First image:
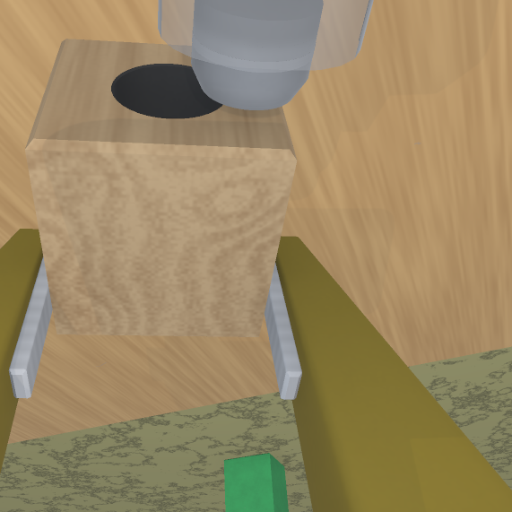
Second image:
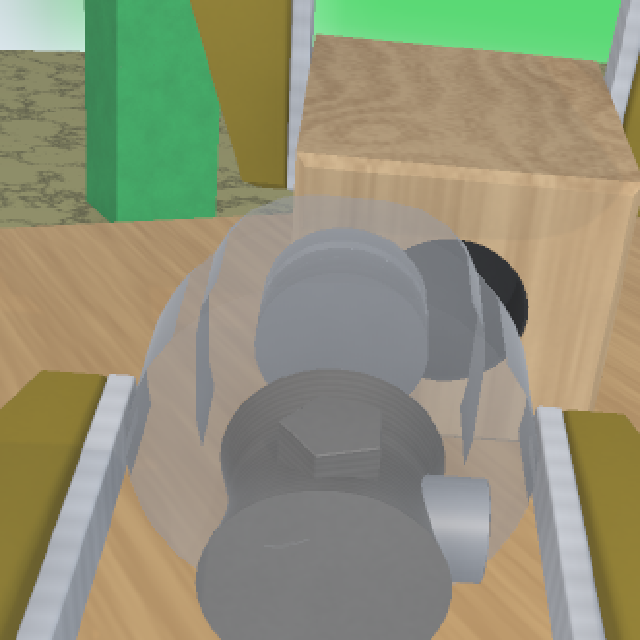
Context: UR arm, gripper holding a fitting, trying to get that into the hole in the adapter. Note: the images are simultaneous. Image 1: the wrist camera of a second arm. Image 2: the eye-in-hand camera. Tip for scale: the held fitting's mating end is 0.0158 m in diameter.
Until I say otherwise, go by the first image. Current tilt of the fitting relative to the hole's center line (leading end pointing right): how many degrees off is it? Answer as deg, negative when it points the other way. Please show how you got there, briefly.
Leading end at (247, 86)
10 mm back along its center line: (257, 11)
If it were straight, that would be at (257, 11)
The difference has a component of 0.0 px right
At about 8.01 px/mm, that's 0.0 / 8.01 = 0.0 mm
Its tail end leans asin(0.0 / 10) = 0° that way
So: 0
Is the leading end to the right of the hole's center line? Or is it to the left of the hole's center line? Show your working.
Leading end at (247, 86), hole at (170, 89)
Gap along the axis ≈ 2.6 mm
Pushed straight in, it lands at (245, 104)
Its miss has a component of 76.0 px right
Scale that way ≈ 7.08 px/mm
Offset = 76.0 / 7.08 = 10.7 mm
So: Right
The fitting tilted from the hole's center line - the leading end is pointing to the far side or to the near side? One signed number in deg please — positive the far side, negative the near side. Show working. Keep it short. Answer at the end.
If it were straight, the fitting would be seen about 64° from end-on
It's seen about 64° from end-on
Its tail end leans 64 - 64 = 0°
So: 0
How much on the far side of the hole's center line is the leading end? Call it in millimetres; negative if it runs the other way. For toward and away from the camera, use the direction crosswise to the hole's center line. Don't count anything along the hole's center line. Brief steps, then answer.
The first image: leading end at (247, 86), hole at (170, 89)
The second image: leading end at (346, 287), hole at (447, 312)
Let g be the gap along the axis, d the offset away from the first image's camera, and s the offset to the right in the first image
s ≈ 10.7 mm
In the first image it looks 0.8 mm out along the axis: 0.89 g + 0.45 d - 0.03 s = 0.8
In the second image it looks -3.1 mm out along the axis: 0.5 g + 0.84 d - 0.21 s = -3.1
Solving: g = 2.5 mm, d = -2.5 mm
So: -2.5
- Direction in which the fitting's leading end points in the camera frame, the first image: [-0.08, 0.71, 0.70]
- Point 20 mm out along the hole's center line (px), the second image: (454, 424)
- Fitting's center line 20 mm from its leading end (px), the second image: (337, 400)
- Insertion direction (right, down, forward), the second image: [-0.02, -0.59, 0.81]
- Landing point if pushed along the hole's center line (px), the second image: (346, 274)
